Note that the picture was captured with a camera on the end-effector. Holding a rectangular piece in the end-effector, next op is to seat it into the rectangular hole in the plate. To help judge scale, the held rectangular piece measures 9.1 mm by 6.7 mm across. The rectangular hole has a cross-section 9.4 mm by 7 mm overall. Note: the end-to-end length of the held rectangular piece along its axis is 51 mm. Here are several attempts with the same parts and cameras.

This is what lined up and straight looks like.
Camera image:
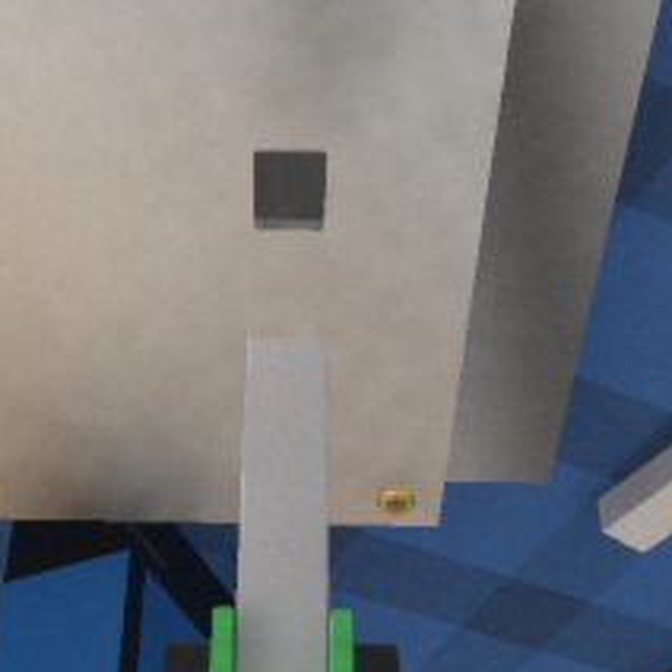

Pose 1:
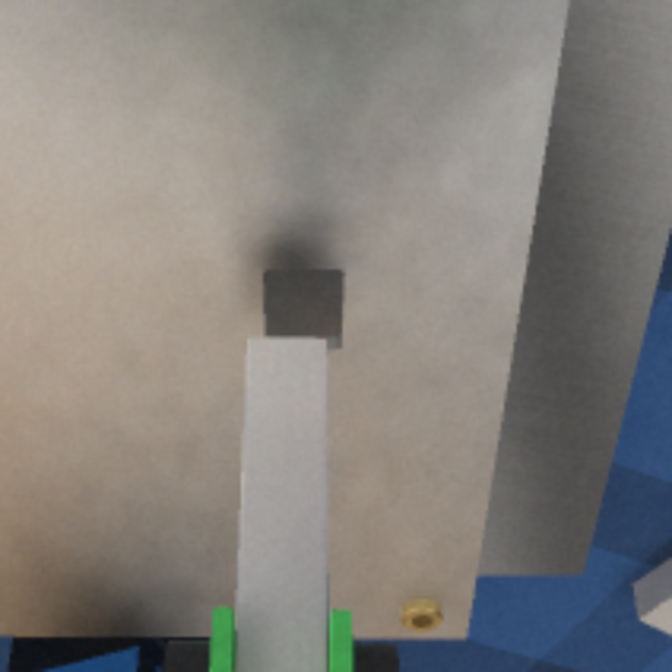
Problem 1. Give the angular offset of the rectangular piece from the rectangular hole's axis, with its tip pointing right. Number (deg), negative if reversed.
0
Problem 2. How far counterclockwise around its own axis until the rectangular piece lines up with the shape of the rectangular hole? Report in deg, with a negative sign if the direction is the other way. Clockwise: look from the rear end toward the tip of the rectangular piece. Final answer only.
1
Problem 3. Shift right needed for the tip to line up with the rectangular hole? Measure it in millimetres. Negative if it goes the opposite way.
1

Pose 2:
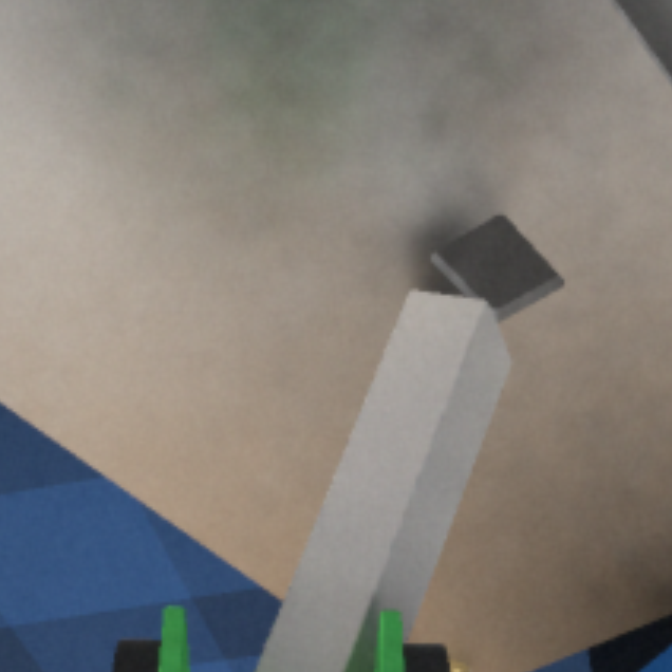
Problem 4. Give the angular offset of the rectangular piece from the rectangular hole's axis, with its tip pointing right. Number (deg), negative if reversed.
24
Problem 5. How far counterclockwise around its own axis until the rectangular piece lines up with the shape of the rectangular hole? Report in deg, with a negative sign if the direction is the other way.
23
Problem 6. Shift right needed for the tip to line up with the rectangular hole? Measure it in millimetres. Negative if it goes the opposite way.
3

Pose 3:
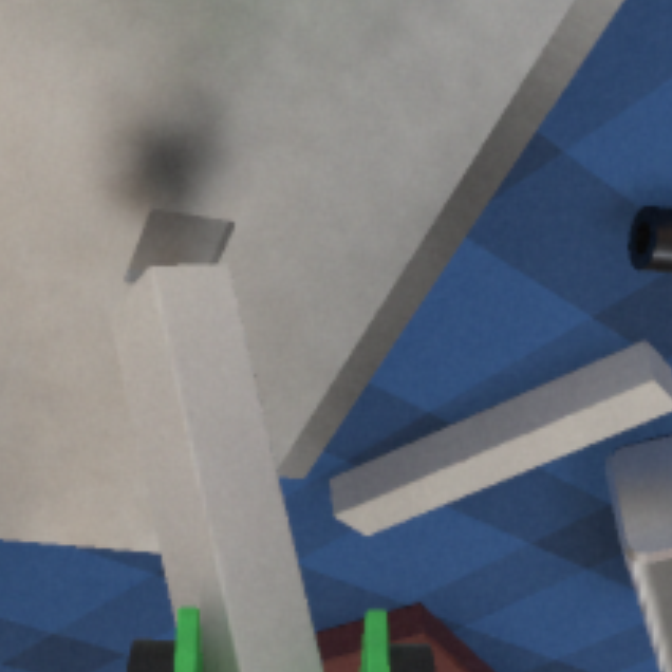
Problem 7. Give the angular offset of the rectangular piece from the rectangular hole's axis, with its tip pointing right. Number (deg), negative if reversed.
-9
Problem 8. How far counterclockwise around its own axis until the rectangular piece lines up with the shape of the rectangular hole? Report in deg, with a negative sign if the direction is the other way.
5
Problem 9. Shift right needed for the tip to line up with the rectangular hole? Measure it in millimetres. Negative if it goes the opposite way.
1
